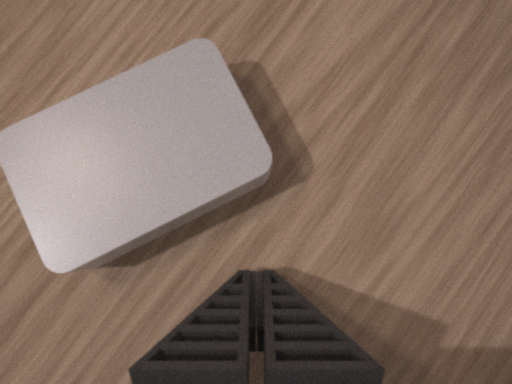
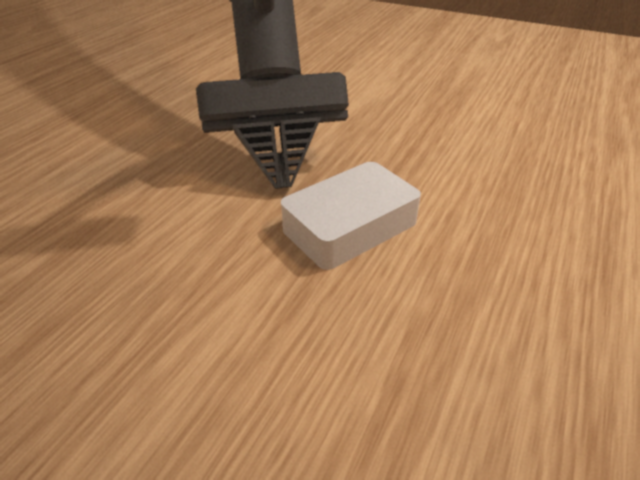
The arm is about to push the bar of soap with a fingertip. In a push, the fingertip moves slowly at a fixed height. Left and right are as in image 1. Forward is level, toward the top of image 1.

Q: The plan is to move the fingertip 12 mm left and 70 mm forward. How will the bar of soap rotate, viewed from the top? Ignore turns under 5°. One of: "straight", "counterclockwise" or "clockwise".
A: counterclockwise

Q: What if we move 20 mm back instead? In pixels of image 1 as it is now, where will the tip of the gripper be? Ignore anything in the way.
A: (256, 339)

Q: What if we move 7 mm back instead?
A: (256, 302)
